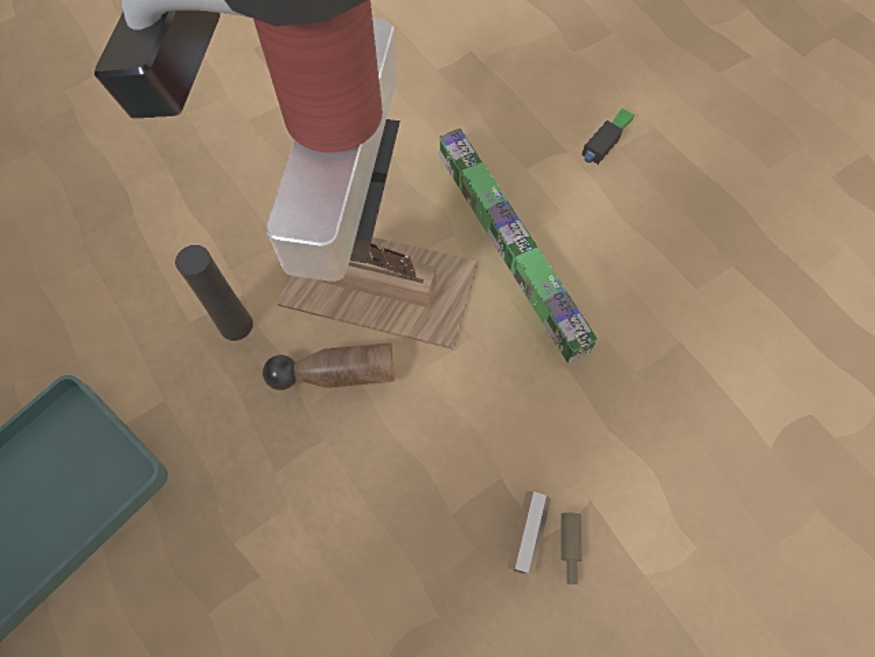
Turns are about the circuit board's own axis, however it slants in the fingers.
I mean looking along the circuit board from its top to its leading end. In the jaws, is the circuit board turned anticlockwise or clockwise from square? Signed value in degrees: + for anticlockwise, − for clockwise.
-11
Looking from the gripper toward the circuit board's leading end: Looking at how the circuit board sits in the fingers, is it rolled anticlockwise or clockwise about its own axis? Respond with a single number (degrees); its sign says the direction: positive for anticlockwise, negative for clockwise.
-11
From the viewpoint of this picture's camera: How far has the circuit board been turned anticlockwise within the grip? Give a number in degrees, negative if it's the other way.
-11
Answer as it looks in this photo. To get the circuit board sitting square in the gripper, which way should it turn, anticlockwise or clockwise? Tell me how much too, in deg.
anticlockwise, 11 degrees
